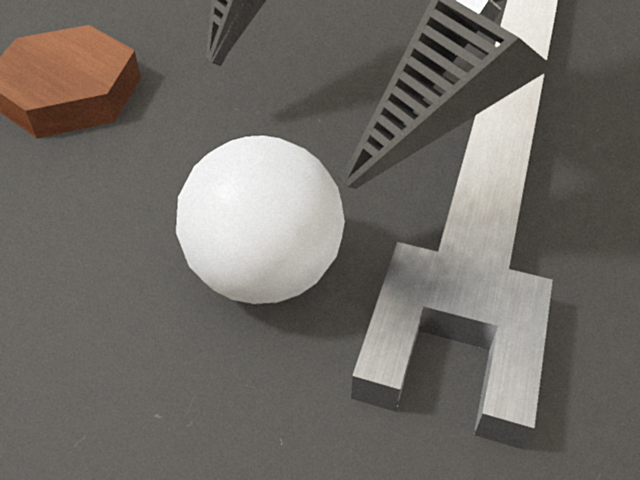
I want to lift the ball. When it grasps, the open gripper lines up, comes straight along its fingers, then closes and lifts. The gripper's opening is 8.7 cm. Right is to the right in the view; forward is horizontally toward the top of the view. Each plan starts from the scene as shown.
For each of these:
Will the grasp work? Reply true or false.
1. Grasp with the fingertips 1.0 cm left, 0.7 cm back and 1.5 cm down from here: false
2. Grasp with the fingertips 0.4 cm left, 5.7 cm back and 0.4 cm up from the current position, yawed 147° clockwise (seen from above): true
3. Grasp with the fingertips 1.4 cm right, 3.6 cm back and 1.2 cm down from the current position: false
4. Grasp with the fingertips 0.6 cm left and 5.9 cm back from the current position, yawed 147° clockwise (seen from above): true
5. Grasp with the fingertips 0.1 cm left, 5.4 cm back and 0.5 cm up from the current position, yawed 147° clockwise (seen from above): true
